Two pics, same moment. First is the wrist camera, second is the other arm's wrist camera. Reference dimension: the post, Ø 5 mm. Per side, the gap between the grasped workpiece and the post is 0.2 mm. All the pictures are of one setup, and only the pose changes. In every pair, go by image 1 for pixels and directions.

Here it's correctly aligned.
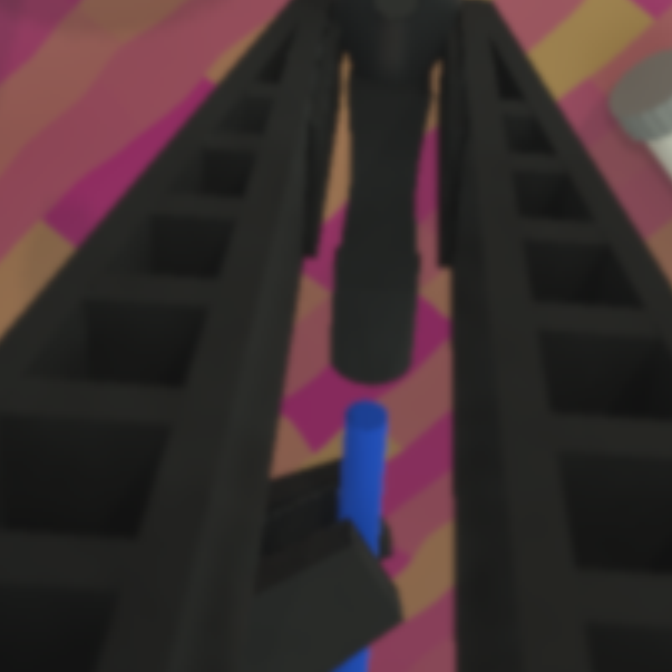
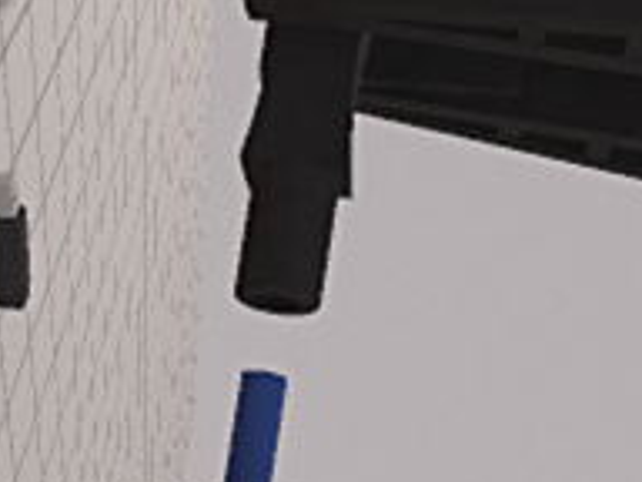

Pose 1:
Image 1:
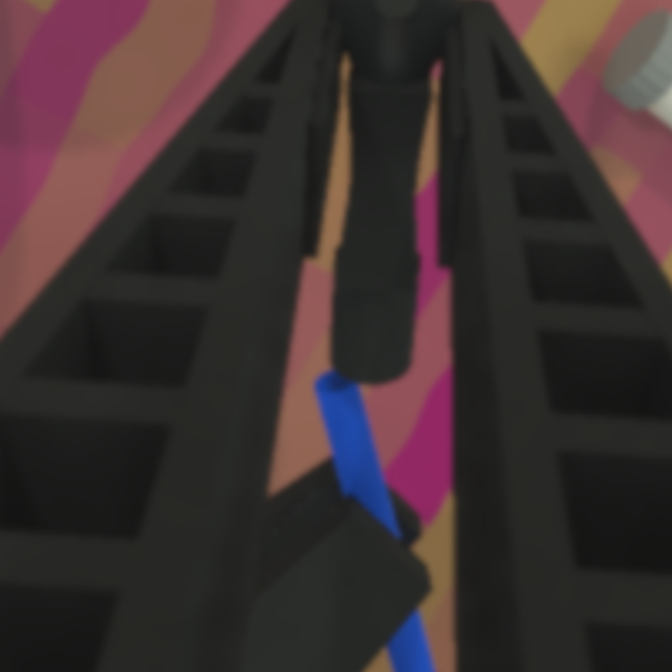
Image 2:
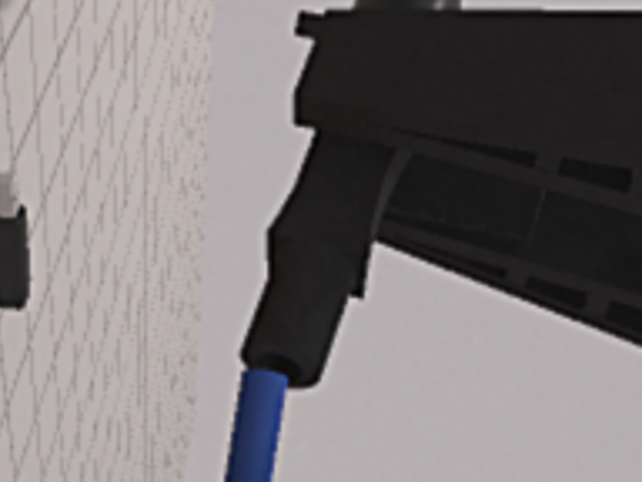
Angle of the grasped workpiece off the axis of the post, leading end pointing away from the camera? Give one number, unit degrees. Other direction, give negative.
11
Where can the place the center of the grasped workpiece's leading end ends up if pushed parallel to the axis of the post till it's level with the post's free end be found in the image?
[375, 377]
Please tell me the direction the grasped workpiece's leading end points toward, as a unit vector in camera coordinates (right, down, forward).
[-0.07, 0.91, 0.41]

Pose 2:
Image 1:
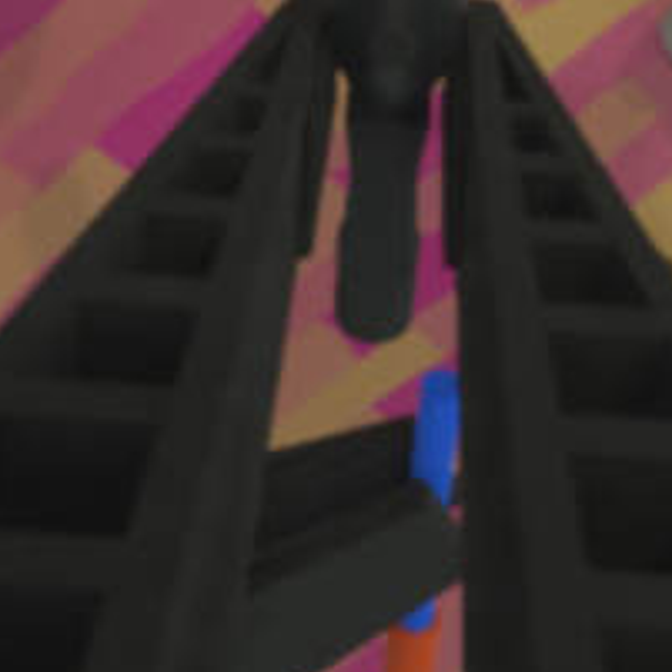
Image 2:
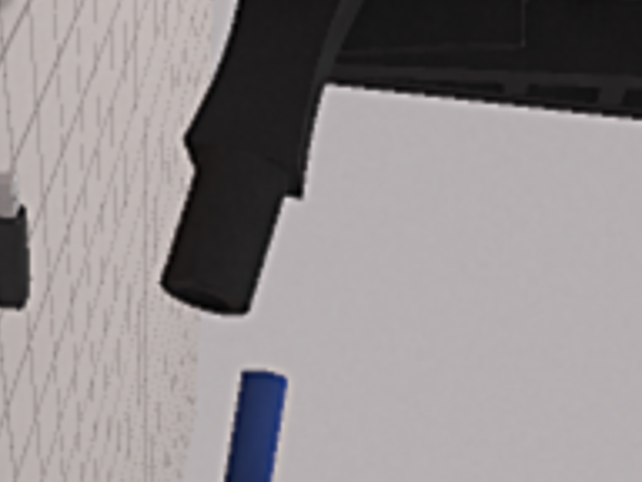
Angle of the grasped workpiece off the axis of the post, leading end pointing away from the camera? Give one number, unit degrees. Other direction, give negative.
8
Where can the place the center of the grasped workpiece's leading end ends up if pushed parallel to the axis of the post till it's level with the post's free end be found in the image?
[371, 342]
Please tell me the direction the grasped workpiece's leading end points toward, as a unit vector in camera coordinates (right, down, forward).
[-0.06, 0.77, 0.63]

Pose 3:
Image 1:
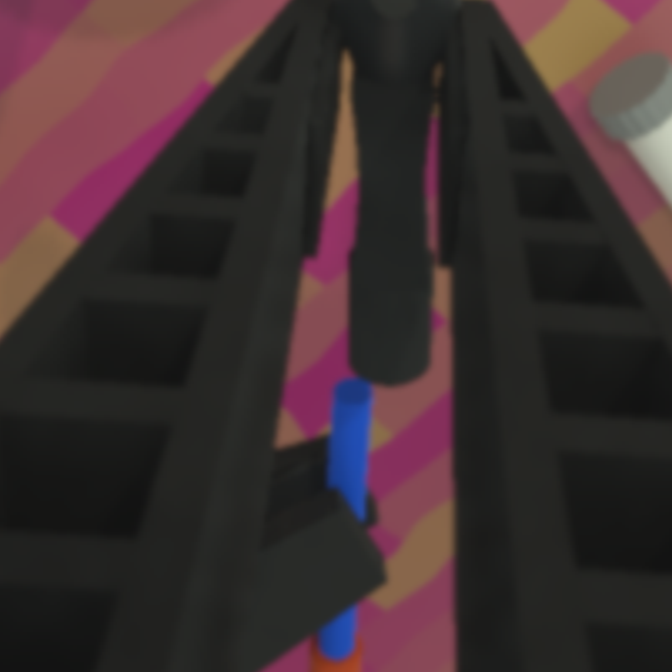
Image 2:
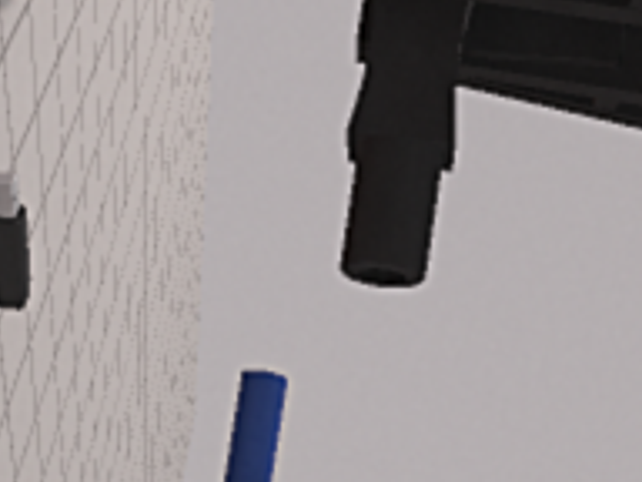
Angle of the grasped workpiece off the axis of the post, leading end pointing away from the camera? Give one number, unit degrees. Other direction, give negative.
0
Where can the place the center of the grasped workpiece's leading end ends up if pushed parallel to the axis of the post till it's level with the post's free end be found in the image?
[381, 453]
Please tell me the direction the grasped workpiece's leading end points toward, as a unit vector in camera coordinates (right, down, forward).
[-0.02, 0.91, 0.41]
